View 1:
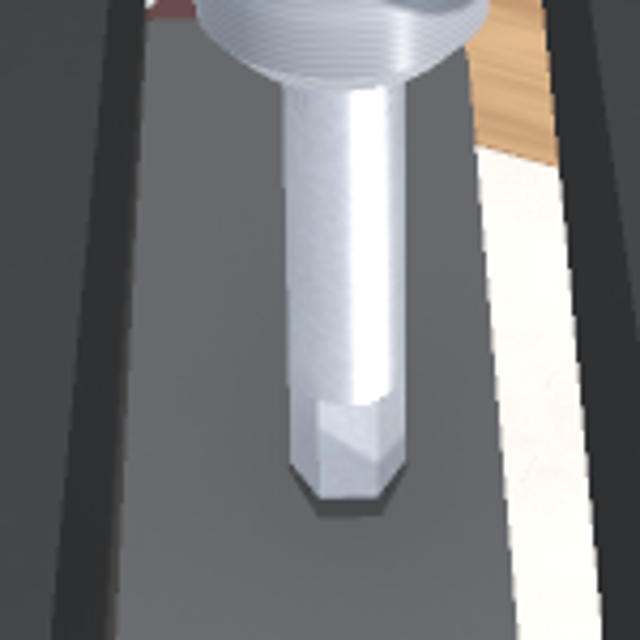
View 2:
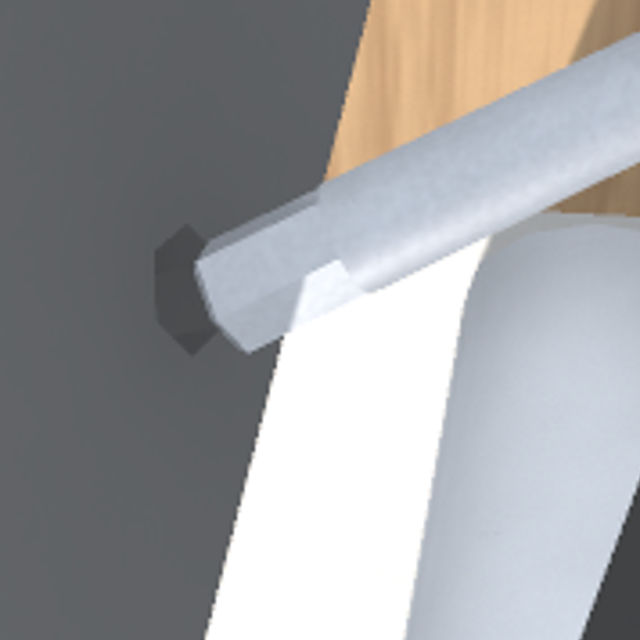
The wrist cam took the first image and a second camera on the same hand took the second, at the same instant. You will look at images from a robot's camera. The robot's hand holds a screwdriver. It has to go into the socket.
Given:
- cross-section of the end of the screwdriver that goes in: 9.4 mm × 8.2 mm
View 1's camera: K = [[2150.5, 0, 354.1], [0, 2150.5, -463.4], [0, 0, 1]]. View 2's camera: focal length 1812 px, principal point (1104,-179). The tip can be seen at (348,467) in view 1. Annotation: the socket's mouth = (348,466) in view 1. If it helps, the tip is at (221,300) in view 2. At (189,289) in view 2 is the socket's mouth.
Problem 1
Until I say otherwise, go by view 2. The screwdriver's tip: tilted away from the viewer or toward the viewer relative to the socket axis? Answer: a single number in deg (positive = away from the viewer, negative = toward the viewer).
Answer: -13
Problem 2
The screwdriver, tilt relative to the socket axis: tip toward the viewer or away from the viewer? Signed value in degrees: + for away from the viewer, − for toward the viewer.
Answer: -13
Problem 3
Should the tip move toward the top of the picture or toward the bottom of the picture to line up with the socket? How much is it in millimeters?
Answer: 1 mm up
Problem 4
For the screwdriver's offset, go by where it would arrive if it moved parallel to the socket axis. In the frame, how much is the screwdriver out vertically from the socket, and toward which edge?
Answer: 1 mm, toward the bottom edge
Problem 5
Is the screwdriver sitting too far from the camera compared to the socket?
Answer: No
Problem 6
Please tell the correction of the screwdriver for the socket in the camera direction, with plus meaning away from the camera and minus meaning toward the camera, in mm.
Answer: +1 mm
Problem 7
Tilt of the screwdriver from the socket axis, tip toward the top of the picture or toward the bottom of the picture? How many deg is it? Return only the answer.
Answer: 14° down
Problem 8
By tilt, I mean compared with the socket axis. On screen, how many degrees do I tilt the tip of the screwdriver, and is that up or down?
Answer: 14°, up
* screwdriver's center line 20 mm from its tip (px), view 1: (345,260)
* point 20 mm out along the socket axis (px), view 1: (347,327)
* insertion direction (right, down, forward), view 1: [0.00, 0.80, 0.60]
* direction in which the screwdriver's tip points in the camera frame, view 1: [0.01, 0.95, 0.30]
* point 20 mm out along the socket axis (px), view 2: (436,234)
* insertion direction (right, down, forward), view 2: [-0.97, 0.22, 0.05]
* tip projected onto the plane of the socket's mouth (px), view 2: (183,308)
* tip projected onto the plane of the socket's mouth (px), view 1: (348,487)
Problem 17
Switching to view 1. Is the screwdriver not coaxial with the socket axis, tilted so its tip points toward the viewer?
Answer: yes
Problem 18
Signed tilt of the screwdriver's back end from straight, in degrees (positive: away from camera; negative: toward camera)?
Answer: +19°
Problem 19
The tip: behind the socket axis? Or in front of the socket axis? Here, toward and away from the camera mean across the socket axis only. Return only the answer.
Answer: in front
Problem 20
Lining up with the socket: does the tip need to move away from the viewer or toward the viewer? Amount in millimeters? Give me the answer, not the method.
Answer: 2 mm away
